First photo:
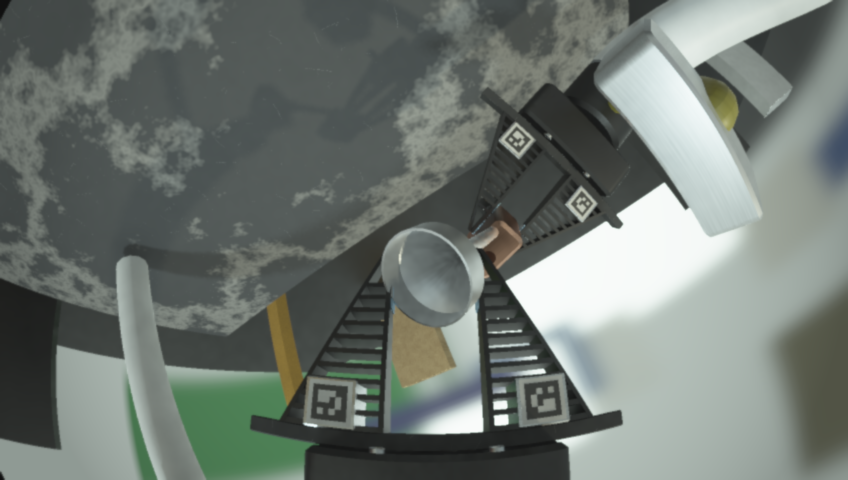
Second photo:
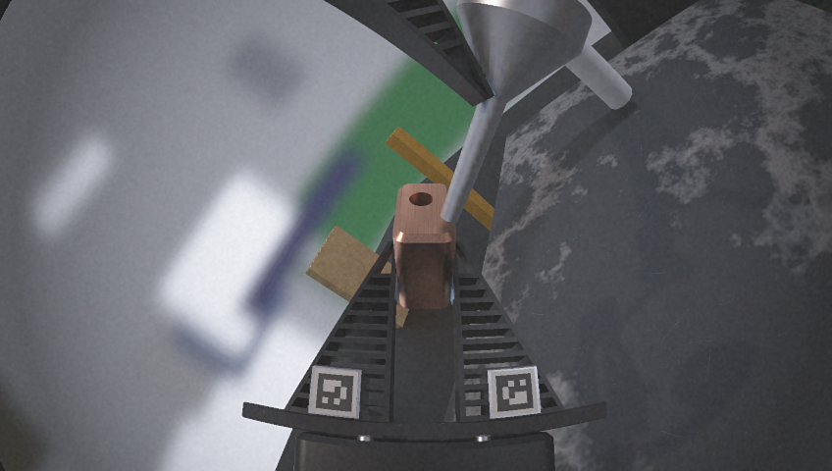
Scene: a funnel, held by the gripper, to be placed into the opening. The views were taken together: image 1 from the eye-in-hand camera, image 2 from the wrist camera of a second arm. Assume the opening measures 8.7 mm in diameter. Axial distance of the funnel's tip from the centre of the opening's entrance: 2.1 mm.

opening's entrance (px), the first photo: [488, 258]
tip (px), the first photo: [492, 232]
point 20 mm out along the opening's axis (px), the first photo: [487, 273]
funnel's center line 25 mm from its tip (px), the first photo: [475, 244]
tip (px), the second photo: [449, 217]
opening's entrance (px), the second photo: [421, 199]
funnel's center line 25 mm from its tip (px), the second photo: [476, 144]
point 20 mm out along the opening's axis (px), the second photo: [420, 148]
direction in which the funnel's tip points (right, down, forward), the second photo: [-0.28, 0.81, 0.52]
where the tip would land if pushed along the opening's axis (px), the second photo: [448, 222]
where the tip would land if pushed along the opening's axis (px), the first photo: [492, 230]
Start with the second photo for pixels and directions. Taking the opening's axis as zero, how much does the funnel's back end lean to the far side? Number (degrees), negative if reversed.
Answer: 10.7
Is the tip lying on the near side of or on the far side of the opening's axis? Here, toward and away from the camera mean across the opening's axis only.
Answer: near side
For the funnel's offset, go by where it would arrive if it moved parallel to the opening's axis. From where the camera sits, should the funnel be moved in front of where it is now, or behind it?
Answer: behind
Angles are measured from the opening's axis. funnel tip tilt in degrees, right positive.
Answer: -16.1
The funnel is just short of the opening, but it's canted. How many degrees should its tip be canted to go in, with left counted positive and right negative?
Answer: -16.1°
